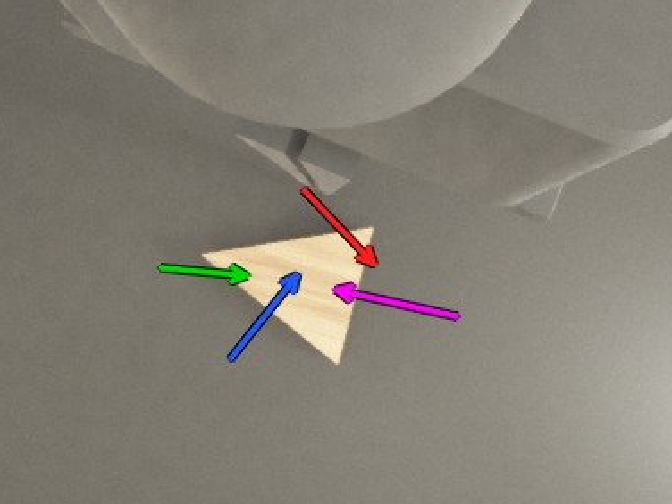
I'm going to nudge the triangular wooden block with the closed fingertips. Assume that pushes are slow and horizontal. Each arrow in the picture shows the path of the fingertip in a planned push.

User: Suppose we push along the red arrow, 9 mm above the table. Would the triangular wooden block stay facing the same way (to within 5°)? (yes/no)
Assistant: no
